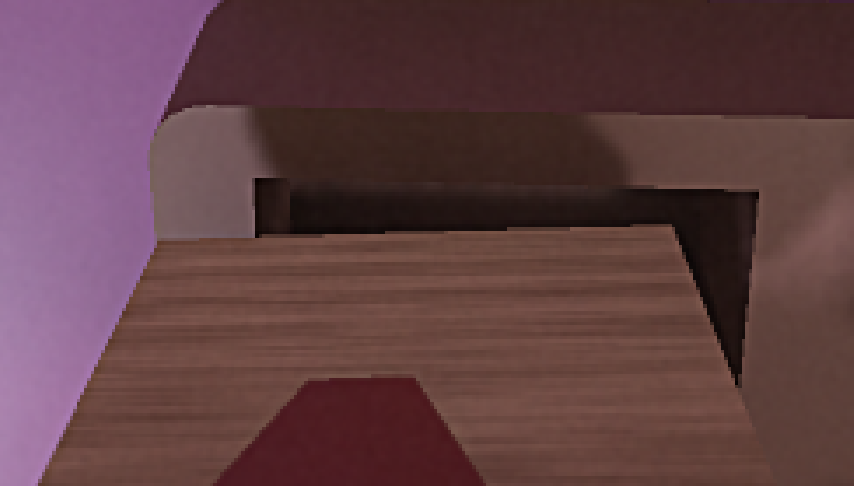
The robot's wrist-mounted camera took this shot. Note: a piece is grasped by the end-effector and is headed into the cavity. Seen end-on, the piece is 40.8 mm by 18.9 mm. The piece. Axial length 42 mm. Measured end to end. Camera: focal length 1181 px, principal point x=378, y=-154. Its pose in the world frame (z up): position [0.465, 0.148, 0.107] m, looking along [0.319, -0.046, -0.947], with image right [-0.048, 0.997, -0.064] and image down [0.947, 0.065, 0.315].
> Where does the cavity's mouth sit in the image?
x=500, y=284
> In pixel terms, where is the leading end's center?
x=418, y=337
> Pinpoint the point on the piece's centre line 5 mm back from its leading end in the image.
x=416, y=374
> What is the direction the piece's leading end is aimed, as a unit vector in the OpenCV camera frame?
[0.06, -0.15, 0.99]
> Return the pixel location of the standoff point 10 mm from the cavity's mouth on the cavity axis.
x=505, y=369
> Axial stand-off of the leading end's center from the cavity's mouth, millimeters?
6.7 mm
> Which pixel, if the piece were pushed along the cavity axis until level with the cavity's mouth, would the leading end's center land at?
x=420, y=282
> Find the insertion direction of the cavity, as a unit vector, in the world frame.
[0.00, 0.00, -1.00]
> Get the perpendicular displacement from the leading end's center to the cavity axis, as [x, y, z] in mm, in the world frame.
[-0.4, 6.9, 0.0]
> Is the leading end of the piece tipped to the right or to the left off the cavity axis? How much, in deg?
Left, 0.6°
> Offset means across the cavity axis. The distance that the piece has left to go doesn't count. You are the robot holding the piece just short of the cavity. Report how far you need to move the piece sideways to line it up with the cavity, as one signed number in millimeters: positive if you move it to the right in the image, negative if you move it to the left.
+6.9 mm
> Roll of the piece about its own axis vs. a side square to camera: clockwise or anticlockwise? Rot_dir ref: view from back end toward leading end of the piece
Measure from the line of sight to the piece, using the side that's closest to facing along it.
Anticlockwise
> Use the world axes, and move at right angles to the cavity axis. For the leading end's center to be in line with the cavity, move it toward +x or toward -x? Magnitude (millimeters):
-x, 0.4 mm
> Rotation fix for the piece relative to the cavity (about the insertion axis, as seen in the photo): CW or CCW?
CW
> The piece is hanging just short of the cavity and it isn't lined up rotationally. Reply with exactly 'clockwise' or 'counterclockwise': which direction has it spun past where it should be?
counterclockwise
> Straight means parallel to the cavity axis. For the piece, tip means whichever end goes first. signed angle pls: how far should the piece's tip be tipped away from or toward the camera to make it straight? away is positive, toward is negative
-9.5°
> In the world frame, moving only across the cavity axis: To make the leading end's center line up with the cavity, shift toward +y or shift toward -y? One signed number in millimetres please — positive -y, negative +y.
-6.9
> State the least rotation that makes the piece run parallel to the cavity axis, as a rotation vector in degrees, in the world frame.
[0, 10, 0]
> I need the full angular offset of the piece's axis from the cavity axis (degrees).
9.6°
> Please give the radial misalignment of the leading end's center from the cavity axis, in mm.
6.9 mm
